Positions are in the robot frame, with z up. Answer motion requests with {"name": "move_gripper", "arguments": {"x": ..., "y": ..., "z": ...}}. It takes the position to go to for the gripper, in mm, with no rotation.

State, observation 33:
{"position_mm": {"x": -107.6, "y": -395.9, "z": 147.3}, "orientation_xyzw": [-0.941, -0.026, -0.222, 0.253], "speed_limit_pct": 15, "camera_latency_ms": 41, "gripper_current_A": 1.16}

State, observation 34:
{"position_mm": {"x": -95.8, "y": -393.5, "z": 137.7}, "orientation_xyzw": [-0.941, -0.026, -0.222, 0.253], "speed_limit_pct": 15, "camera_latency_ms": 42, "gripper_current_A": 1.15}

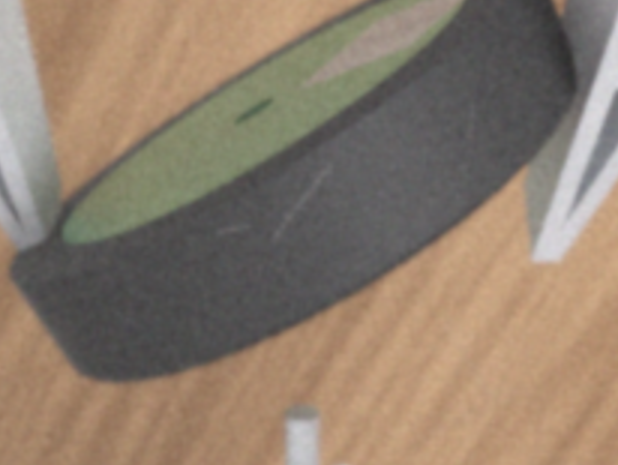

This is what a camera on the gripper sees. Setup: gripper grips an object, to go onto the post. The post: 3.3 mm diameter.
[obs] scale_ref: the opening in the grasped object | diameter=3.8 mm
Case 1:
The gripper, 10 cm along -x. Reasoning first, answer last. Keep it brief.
Now at {"x": -95.8, "y": -393.5, "z": 137.7}
Move by {"x": -100.0, "y": 0.0, "z": 0.0}
x: -95.8 - 100.0 = -195.8
y: -393.5 + 0.0 = -393.5
z: 137.7 + 0.0 = 137.7
So: {"name": "move_gripper", "arguments": {"x": -195.8, "y": -393.5, "z": 137.7}}
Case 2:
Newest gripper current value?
1.15 A
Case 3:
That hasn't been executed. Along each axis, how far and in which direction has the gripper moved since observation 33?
{"x": 11.8, "y": 2.4, "z": -9.6}
